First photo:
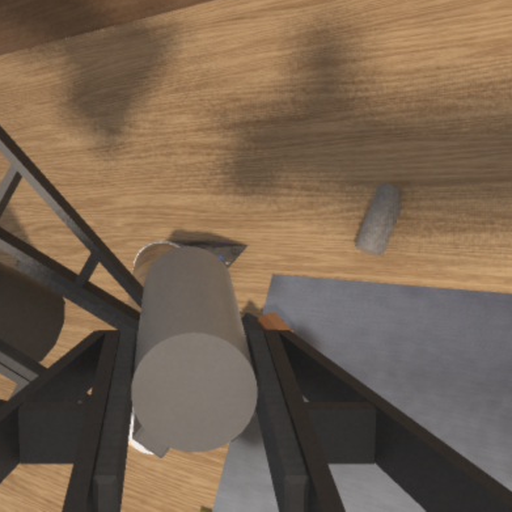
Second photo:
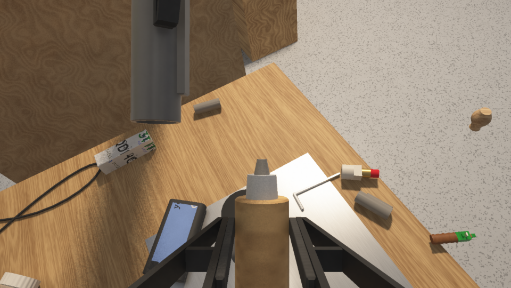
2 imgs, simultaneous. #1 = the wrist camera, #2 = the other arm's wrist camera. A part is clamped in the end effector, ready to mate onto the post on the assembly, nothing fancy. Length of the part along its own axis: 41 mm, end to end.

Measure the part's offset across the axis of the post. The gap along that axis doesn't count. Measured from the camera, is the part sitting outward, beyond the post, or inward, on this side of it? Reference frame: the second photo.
Inward

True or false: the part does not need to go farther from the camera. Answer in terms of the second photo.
False

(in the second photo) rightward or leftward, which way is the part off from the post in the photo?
leftward

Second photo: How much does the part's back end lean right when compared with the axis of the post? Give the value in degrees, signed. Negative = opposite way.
0
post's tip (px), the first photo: [151, 443]
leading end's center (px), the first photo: [188, 289]
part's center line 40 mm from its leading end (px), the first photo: [194, 390]
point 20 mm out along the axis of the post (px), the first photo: [148, 503]
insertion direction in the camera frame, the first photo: [0.01, -0.14, 0.99]
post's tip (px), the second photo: [261, 158]
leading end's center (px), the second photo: [156, 122]
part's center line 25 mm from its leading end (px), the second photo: [156, 42]
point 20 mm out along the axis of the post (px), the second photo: [261, 100]
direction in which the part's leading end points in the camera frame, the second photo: [0.00, 1.00, -0.02]
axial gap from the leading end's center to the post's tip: 11.6 mm
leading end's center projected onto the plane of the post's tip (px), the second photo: [156, 159]
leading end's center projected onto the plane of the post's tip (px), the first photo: [187, 270]

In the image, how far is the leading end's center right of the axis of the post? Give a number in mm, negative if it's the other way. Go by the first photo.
6.1

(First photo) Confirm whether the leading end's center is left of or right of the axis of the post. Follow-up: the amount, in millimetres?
right, 6.1 mm
